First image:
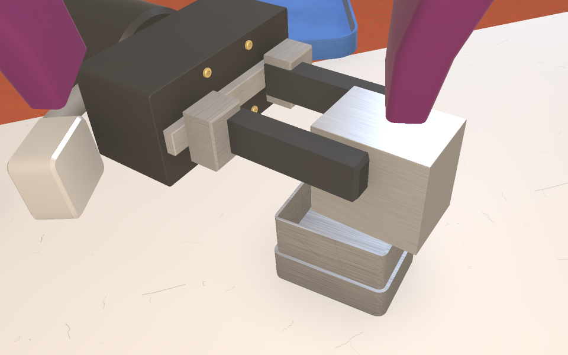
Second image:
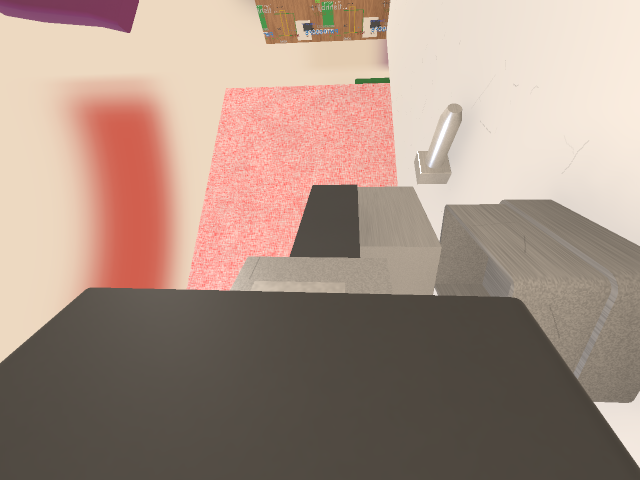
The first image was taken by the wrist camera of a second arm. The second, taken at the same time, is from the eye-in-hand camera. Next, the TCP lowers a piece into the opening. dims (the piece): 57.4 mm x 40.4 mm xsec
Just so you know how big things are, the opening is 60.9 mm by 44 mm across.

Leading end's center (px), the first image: (380, 208)
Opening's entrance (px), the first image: (345, 208)
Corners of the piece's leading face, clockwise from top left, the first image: (350, 168), (449, 205), (415, 255), (311, 210)
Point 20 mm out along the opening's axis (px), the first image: (346, 180)
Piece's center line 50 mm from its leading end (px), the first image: (387, 127)
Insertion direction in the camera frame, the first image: [0.06, 0.77, 0.64]
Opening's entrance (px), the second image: (461, 283)
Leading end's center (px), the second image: (419, 249)
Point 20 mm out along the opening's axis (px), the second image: (411, 283)
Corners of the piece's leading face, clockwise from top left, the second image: (413, 186), (442, 247), (427, 326), (406, 250)
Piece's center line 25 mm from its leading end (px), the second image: (366, 248)
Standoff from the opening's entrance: 13 mm
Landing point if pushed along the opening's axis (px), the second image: (446, 249)
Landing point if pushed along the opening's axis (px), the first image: (379, 225)

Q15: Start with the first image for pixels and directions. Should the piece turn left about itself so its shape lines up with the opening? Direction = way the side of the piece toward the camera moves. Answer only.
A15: No

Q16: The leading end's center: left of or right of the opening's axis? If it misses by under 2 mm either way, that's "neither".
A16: Right

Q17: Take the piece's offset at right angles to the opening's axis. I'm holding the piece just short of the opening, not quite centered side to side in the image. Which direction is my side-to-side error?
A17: Rightward.

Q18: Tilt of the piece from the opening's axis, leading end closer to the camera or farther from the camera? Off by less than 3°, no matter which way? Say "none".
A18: none

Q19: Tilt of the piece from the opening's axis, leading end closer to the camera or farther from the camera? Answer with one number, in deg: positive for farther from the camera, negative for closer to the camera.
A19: 0

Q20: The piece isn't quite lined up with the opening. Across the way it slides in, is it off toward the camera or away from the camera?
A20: toward

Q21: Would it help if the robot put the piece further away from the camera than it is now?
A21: Yes

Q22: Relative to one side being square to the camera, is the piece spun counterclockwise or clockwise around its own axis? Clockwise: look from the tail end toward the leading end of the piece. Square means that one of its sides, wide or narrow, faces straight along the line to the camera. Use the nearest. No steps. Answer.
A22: Clockwise
